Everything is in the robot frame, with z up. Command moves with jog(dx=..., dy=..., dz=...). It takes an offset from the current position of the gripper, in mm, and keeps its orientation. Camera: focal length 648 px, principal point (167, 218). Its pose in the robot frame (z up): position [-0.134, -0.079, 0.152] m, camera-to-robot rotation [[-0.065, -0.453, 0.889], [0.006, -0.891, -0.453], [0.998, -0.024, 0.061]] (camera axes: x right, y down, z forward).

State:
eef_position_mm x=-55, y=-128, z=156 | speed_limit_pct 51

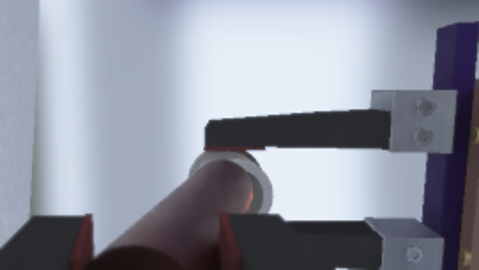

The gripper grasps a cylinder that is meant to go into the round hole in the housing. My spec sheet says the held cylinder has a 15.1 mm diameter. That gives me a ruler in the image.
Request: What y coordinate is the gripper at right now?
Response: -128

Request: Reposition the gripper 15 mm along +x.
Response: jog(dx=15, dy=0, dz=0)

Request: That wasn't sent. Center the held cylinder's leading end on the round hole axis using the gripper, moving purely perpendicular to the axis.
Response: jog(dx=-2, dy=-5, dz=6)
